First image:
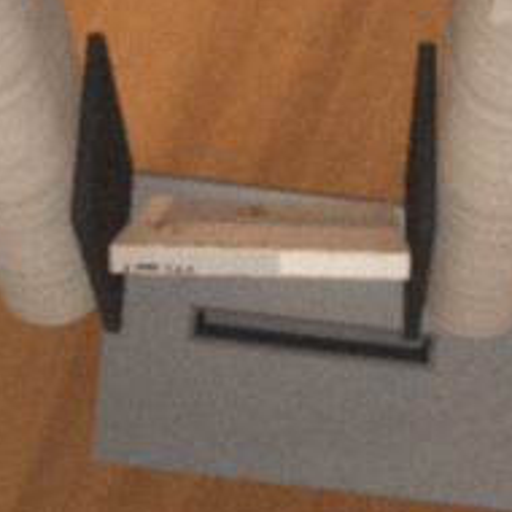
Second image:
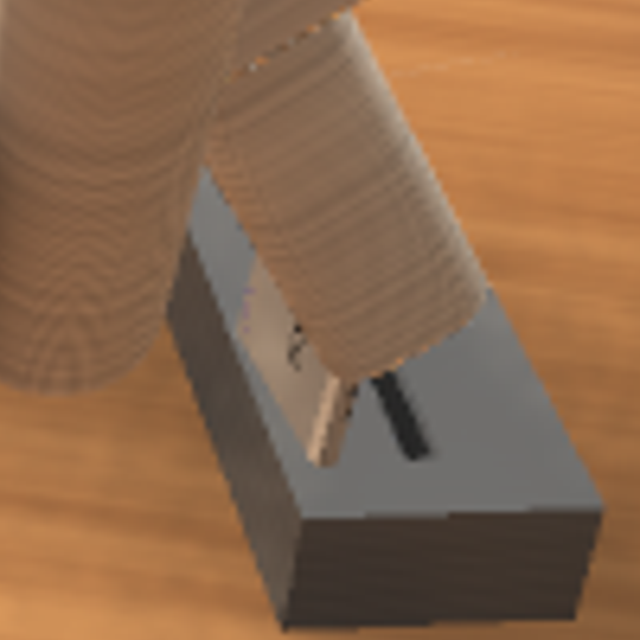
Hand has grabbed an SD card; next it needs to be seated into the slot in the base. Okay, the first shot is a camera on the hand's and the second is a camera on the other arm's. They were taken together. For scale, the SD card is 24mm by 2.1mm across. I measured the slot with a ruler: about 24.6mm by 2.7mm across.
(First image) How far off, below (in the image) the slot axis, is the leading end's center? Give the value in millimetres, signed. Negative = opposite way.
-13.3

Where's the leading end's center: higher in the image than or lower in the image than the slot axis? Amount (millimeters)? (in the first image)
higher, 13.3 mm

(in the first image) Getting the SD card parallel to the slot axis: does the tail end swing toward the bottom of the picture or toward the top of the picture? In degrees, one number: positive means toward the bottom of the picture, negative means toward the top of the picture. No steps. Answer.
-5

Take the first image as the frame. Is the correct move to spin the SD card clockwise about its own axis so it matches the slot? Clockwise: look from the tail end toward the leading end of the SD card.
yes

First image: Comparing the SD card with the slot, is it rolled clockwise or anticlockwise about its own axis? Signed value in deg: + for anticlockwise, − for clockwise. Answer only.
5
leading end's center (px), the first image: [271, 209]
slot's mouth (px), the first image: [312, 338]
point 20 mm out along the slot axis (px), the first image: [308, 367]
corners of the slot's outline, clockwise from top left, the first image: [196, 310], [431, 339], [427, 365], [193, 337]
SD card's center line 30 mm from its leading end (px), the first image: [261, 259]
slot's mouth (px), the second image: [389, 382]
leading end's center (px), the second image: [284, 399]
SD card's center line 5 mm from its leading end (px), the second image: [295, 357]
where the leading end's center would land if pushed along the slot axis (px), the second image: [280, 419]
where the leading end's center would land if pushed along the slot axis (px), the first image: [272, 208]

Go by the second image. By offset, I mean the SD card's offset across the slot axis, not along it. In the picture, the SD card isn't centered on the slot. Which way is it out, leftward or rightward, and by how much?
Leftward, 9.9 mm

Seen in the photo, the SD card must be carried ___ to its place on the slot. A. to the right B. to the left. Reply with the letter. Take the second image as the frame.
A
